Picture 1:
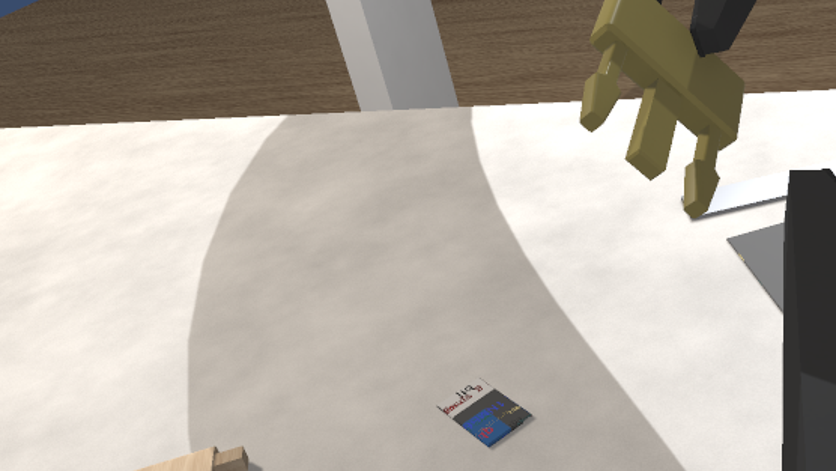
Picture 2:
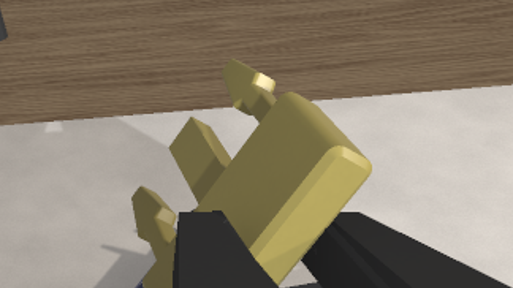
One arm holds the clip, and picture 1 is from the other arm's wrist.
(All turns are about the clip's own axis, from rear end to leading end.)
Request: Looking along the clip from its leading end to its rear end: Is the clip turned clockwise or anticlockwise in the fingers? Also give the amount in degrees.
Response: 28.8° anticlockwise

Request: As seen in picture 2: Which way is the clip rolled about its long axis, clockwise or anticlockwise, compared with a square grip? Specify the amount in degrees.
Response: 28.8° clockwise

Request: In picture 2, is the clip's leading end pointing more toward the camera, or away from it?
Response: away

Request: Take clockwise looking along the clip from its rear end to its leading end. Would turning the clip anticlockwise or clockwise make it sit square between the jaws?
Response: anticlockwise
